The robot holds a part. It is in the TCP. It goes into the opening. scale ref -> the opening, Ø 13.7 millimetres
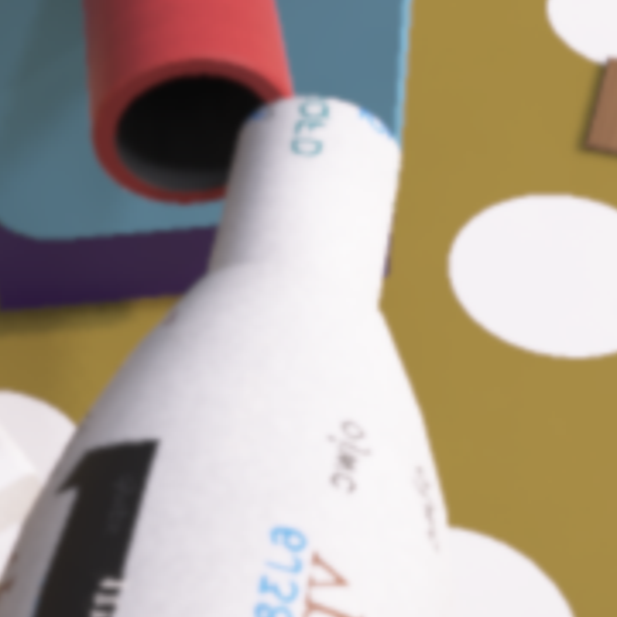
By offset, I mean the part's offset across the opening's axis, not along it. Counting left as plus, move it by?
10.1 mm

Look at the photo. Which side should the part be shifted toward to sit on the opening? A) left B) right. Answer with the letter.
A

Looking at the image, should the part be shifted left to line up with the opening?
Yes

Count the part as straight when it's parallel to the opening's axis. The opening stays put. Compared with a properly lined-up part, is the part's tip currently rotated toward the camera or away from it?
The tip is rotated 6° toward the camera.

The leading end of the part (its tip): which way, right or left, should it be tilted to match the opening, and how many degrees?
Left, 17°

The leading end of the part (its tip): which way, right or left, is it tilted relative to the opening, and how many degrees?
Right, 17°

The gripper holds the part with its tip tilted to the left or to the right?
The tip is tilted to the right.
